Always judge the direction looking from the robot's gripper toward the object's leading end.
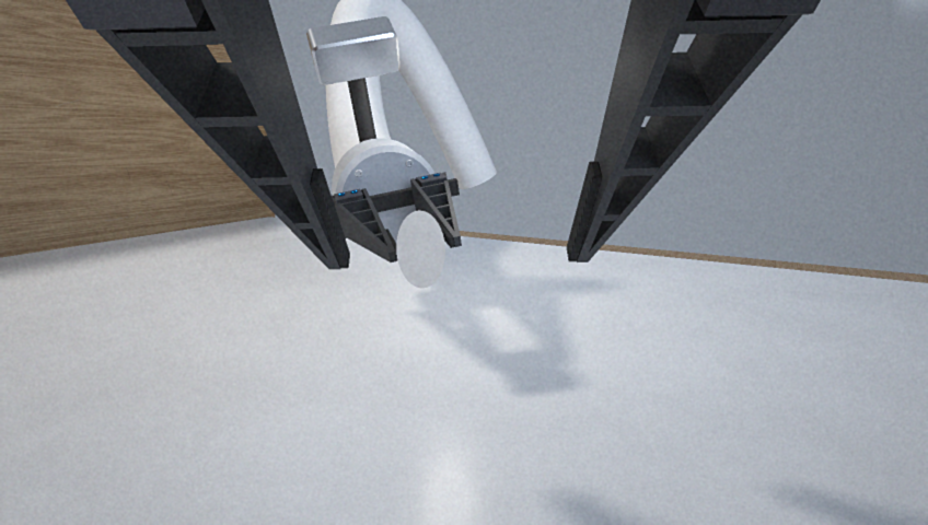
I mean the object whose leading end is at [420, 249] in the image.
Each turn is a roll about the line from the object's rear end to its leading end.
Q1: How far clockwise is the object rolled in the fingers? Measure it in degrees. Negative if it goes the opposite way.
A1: -10

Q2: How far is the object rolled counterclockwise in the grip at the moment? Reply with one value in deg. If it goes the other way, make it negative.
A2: 10
